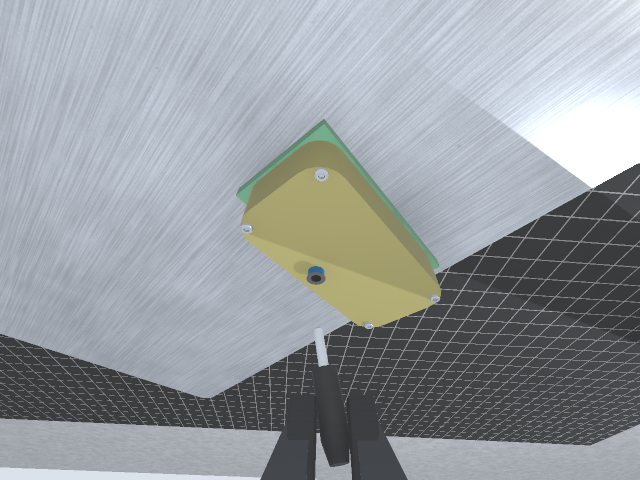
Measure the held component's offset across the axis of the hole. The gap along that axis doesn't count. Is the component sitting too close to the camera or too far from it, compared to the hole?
Too far
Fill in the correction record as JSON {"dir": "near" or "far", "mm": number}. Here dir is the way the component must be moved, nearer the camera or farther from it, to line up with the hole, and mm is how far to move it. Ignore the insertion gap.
{"dir": "near", "mm": 11.9}
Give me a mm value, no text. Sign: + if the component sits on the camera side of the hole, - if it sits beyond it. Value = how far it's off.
-11.9
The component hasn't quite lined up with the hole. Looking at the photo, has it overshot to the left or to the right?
It has overshot to the right.
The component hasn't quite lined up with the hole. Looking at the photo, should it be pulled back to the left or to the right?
It should be pulled back to the left.
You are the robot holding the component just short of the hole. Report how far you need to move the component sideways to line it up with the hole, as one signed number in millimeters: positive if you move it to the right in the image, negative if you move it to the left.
-1.2 mm
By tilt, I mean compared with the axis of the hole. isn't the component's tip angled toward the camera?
yes
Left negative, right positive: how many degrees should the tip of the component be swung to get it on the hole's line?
9°
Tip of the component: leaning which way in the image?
Left
